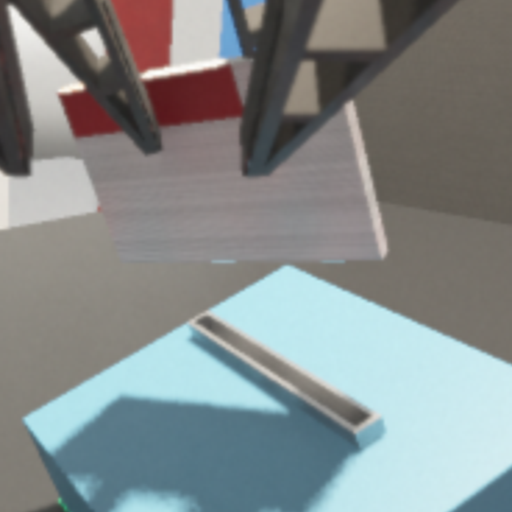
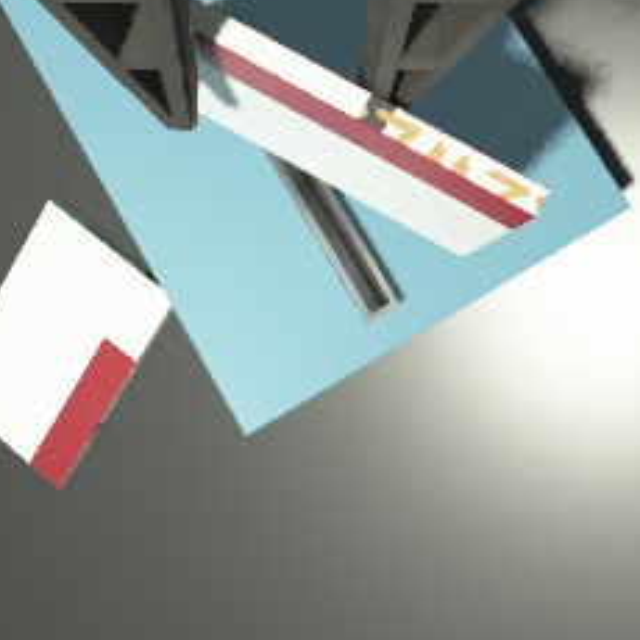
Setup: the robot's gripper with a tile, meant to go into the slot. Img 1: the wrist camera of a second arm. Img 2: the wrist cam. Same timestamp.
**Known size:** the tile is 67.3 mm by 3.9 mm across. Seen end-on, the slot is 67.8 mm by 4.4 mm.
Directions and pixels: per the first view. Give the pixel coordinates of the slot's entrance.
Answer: (270, 362)
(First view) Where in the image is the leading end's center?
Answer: (242, 258)
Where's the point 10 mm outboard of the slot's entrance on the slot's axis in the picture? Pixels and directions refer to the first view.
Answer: (259, 327)
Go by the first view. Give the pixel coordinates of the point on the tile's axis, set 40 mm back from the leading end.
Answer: (191, 95)
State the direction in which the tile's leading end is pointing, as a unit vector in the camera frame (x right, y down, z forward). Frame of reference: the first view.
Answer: [0.32, 0.85, 0.41]
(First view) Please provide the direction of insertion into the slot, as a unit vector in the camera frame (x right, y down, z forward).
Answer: [0.32, 0.85, 0.41]
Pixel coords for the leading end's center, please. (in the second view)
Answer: (288, 148)
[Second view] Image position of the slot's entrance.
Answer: (291, 157)
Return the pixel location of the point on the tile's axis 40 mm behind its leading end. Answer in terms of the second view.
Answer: (292, 81)
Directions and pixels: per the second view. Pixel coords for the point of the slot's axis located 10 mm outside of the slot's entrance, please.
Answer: (291, 146)
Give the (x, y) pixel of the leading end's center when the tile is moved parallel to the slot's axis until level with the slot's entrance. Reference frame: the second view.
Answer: (287, 177)
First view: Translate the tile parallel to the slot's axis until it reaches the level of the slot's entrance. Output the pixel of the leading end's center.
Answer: (272, 352)
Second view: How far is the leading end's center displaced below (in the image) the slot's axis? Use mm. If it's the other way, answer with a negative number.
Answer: 4.0
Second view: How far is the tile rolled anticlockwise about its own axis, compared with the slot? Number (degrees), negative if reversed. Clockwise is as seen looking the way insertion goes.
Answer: 31
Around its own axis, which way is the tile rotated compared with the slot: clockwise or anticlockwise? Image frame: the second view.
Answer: Anticlockwise
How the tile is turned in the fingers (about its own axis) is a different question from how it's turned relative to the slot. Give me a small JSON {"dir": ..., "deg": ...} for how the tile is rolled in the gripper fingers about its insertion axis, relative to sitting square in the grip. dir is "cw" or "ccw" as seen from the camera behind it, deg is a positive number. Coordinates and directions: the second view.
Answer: {"dir": "cw", "deg": 29}
